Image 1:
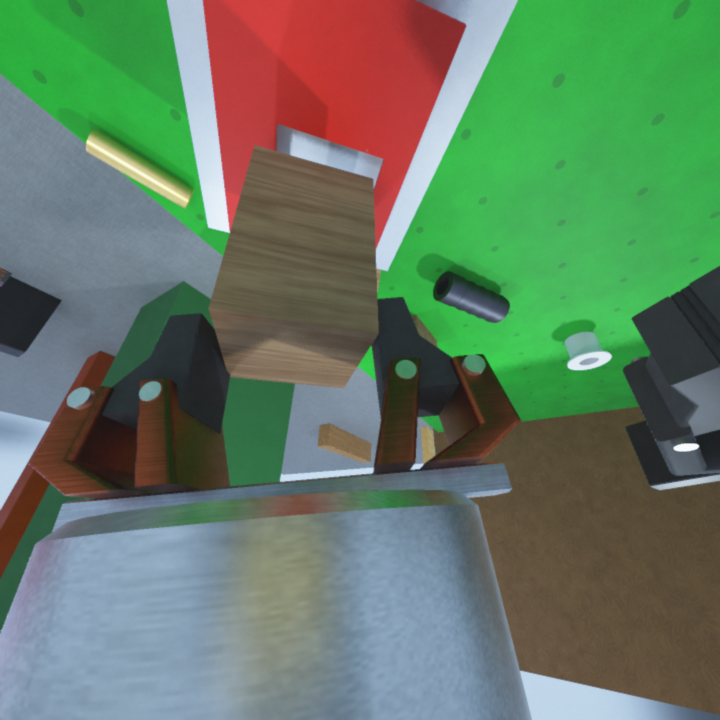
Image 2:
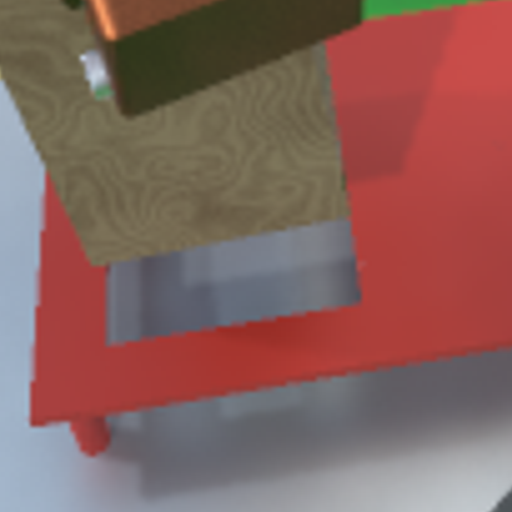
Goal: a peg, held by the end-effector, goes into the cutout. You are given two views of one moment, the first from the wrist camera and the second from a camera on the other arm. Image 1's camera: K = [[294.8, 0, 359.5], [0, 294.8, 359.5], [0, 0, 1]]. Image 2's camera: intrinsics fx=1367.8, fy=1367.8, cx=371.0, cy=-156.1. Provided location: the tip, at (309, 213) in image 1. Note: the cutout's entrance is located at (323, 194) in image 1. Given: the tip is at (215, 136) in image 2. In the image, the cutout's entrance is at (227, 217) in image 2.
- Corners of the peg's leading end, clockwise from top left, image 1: (254, 144), (373, 178), (346, 260), (257, 241)
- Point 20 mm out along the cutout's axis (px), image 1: (318, 225)
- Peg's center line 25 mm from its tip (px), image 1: (303, 264)
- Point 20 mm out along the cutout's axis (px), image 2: (208, 135)
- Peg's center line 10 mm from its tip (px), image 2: (201, 95)
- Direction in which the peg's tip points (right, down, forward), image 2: [0.12, 0.74, 0.66]
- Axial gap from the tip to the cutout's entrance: 15.1 mm
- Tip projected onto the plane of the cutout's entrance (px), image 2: (229, 197)
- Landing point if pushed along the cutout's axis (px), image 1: (313, 190)
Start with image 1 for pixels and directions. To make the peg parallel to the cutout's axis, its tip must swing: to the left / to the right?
Right
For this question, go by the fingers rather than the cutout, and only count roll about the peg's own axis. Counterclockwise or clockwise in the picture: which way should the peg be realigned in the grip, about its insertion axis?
counterclockwise
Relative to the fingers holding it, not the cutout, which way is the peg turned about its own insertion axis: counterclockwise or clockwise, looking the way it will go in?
Clockwise
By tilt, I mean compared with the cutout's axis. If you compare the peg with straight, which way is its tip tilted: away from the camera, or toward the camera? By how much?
Toward the camera, 3 degrees
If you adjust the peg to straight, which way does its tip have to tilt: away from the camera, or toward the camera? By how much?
Away from the camera, 3 degrees
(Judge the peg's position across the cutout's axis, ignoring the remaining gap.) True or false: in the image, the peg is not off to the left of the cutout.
False
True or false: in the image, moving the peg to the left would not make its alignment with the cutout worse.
False
